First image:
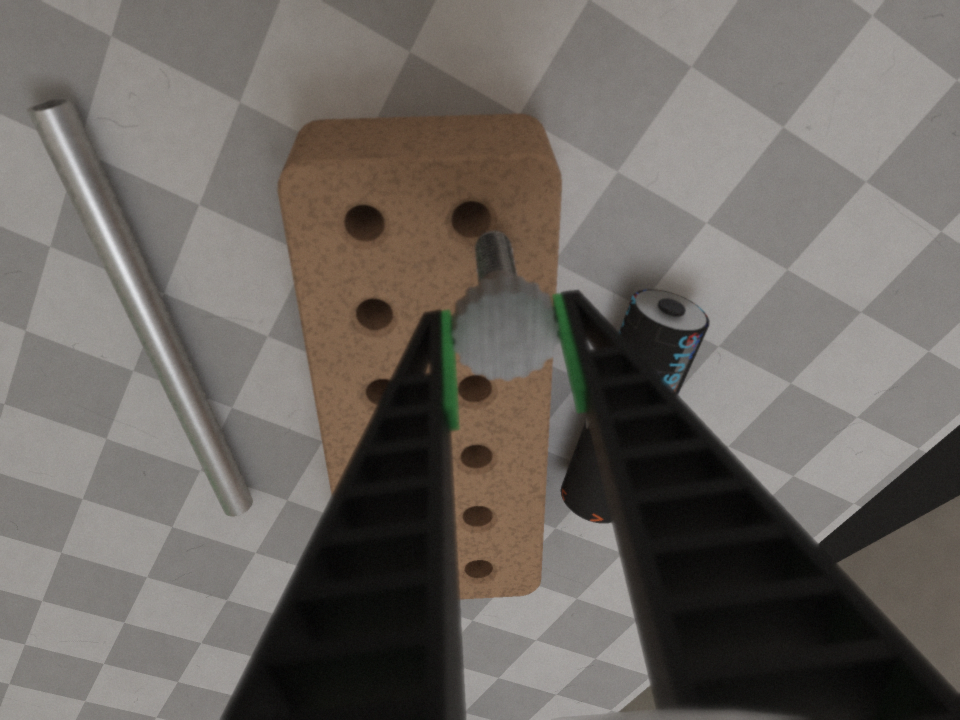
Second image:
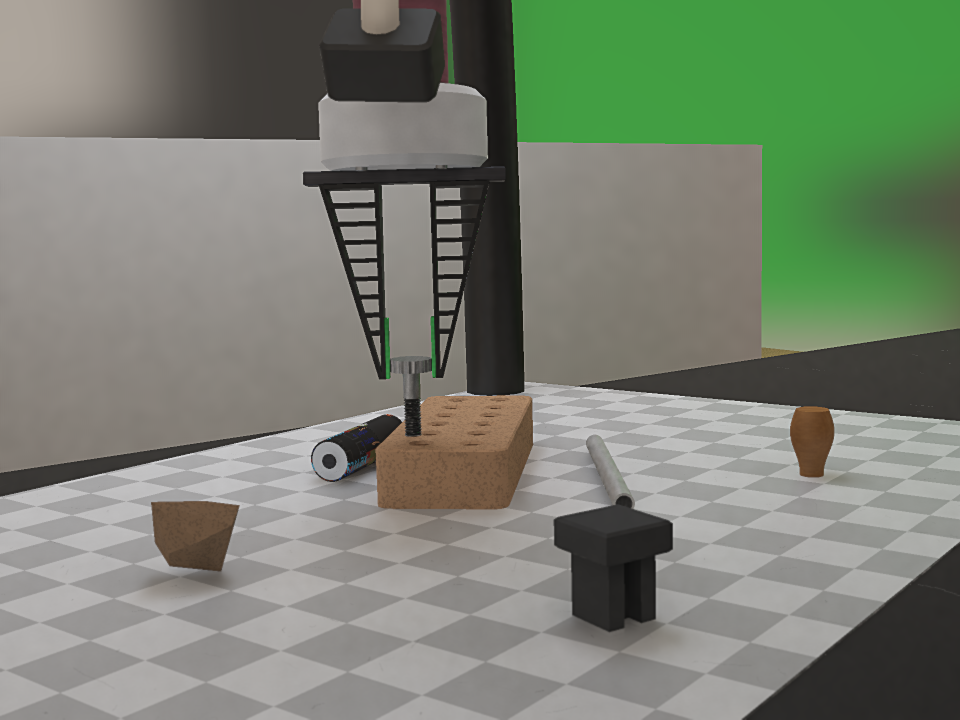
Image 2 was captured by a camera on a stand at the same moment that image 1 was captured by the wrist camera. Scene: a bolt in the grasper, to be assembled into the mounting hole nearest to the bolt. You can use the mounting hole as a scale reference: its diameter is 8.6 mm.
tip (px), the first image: (493, 246)
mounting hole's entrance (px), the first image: (471, 222)
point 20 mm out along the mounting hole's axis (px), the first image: (476, 267)
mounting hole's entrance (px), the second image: (421, 443)
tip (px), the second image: (413, 435)
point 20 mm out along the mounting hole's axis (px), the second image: (419, 399)
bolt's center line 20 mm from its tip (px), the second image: (411, 391)
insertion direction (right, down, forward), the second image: [0.03, 0.99, 0.13]
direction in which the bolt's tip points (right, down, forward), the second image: [0.03, 0.99, 0.13]
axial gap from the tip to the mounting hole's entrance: 2.6 mm
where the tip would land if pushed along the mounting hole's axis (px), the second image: (413, 440)
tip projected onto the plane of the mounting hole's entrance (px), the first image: (492, 241)
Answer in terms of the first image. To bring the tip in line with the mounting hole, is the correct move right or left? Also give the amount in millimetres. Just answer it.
left, 3.9 mm
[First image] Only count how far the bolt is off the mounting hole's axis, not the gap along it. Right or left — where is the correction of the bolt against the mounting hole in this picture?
Left
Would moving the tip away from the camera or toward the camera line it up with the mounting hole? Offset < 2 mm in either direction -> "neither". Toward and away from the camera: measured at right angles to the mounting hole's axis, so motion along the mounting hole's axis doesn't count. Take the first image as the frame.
toward
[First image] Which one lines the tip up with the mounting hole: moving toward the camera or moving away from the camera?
toward
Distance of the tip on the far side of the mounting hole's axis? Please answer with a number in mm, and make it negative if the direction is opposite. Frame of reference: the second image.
5.4
